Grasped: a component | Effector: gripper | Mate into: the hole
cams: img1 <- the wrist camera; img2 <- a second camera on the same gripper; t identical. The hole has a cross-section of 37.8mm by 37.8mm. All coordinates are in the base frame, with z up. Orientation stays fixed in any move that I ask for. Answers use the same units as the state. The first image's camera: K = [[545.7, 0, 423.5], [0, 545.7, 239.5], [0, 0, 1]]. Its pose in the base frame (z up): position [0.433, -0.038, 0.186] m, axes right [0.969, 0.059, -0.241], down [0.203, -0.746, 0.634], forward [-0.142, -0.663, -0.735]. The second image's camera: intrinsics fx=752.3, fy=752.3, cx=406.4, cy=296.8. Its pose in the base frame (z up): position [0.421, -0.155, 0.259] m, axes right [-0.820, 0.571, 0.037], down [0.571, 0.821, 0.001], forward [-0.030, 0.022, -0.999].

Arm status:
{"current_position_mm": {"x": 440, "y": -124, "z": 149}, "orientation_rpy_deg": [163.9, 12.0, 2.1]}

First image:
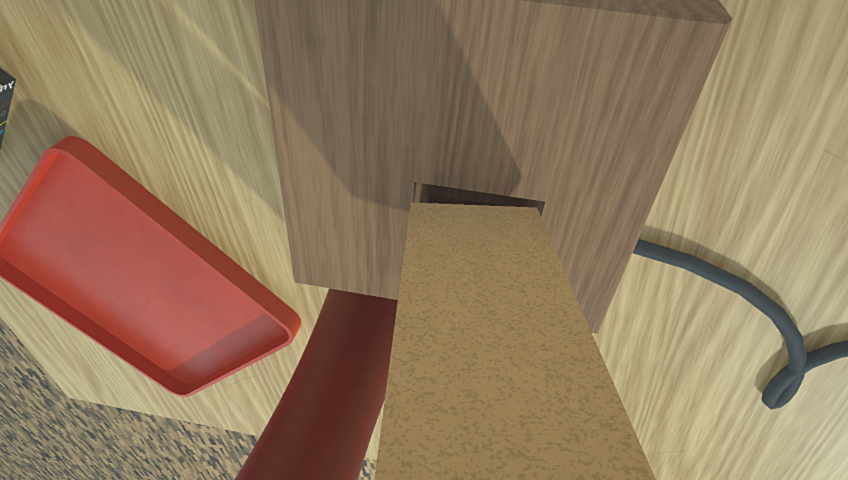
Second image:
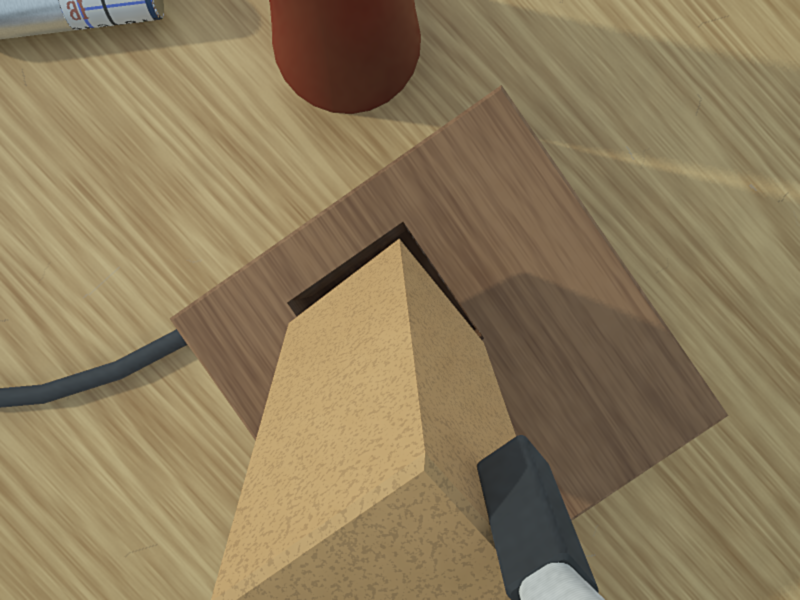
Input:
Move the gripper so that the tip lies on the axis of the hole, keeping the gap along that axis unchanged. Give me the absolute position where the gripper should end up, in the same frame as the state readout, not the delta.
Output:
{"x": 440, "y": -126, "z": 149}

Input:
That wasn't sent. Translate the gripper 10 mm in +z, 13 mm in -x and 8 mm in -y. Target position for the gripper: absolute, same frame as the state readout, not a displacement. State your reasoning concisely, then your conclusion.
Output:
Now at {"x": 440, "y": -124, "z": 149}
Move by {"x": -13, "y": -8, "z": 10}
x: 440 - 13 = 427
y: -124 - 8 = -132
z: 149 + 10 = 159
Answer: {"x": 427, "y": -132, "z": 159}

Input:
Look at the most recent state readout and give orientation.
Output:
[163.9, 12.0, 2.1]
